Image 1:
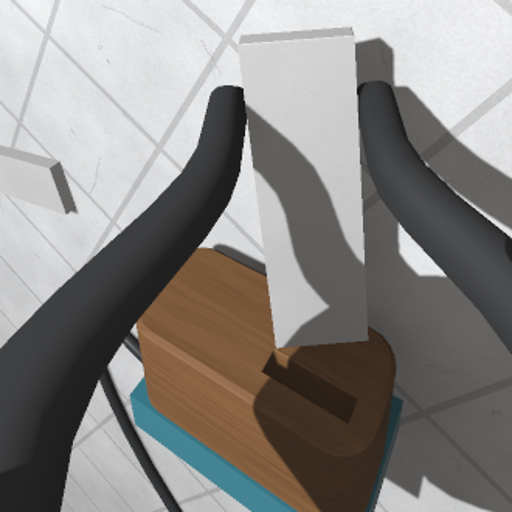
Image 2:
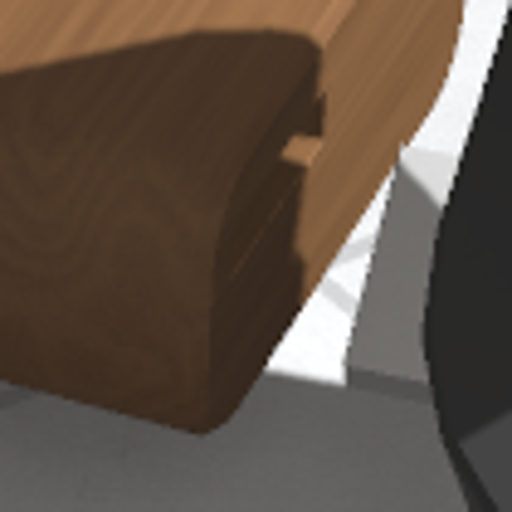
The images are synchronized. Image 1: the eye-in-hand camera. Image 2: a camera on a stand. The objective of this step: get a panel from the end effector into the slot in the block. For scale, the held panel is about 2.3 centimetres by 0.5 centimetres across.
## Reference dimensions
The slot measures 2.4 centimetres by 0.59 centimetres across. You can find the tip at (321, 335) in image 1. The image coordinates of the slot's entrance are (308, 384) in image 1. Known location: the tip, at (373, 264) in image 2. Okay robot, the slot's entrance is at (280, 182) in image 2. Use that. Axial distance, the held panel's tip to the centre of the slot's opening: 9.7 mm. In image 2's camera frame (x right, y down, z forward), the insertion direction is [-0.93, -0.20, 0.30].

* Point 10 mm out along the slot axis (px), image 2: (379, 208)
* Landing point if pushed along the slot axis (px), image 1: (320, 359)
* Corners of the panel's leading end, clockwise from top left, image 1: (276, 329), (365, 322), (368, 341), (276, 348)
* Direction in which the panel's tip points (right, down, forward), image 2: [-0.97, -0.17, 0.19]
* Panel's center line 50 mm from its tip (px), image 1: (307, 170)
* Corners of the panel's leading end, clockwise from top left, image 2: (400, 144), (403, 167), (345, 386), (341, 365)
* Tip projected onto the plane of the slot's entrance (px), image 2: (277, 239)
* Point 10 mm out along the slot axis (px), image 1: (309, 358)
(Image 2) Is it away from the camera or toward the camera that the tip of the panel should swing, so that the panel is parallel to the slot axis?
Away
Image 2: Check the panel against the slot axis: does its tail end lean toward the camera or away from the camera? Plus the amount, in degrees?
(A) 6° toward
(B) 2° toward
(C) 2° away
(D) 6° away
D
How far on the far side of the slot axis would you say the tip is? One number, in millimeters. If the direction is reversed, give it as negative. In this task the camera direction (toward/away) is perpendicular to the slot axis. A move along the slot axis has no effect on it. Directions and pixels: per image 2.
4
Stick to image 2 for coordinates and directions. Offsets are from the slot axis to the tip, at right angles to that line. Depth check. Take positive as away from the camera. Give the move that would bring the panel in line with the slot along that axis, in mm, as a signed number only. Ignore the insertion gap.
-4
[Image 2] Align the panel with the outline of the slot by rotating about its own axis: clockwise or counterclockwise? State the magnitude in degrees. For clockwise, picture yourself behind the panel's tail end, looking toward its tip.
Clockwise, 29°
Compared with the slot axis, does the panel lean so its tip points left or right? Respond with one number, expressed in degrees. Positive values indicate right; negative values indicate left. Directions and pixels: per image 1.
6
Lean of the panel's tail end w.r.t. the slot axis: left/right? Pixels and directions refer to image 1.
Left
